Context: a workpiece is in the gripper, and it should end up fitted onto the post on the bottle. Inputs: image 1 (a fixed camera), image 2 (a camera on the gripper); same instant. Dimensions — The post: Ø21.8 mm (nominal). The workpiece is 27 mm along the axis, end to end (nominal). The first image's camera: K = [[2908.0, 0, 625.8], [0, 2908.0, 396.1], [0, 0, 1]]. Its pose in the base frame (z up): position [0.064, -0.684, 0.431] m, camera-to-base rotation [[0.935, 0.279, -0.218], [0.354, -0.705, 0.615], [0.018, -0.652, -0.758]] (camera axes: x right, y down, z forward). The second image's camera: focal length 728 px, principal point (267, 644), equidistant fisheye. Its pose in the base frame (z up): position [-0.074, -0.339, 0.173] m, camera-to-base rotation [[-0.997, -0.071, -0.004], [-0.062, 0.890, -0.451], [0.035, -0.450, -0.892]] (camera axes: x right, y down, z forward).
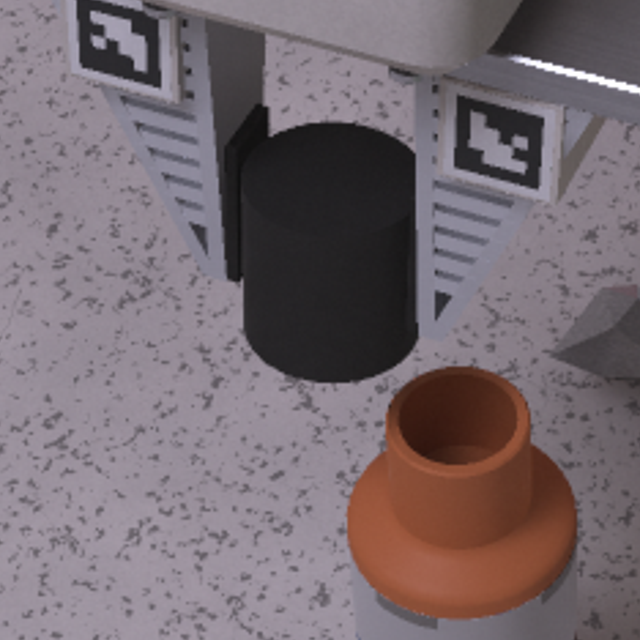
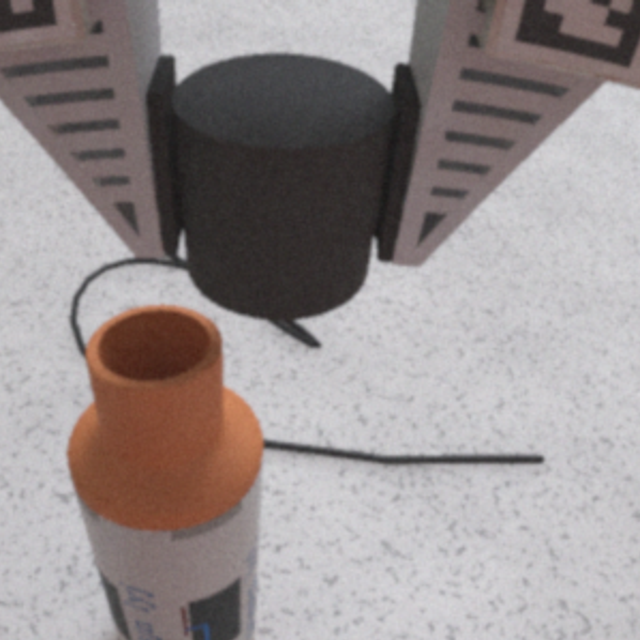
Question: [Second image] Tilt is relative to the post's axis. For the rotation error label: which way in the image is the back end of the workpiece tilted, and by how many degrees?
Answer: Left, 2°

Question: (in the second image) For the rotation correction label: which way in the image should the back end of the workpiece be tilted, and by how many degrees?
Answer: Right, 2°

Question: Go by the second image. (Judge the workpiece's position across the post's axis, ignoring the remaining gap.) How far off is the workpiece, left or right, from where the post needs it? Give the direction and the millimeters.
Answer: 19 mm right

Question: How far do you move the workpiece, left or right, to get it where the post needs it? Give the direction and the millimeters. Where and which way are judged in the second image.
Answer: 19 mm left

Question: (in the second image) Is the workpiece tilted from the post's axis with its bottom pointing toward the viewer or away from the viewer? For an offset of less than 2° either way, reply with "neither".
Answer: Away

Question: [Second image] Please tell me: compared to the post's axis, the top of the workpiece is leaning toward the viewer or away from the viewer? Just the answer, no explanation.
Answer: Toward
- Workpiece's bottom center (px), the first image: (332, 325)
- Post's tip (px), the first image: (458, 418)
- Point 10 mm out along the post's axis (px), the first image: (456, 374)
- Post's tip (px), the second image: (153, 343)
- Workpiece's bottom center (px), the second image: (277, 260)
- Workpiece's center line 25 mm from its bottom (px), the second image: (282, 111)
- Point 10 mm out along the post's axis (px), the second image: (148, 292)
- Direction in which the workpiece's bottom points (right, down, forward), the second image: [-0.02, 0.33, 0.94]
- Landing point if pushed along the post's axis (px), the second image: (273, 340)
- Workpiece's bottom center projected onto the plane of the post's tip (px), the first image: (338, 393)

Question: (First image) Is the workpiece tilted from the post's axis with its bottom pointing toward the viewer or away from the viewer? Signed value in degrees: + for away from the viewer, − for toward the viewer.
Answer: -6

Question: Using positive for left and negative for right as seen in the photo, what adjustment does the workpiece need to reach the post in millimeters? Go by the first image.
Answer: -18 mm

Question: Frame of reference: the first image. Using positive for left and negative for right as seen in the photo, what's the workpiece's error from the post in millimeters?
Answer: +18 mm
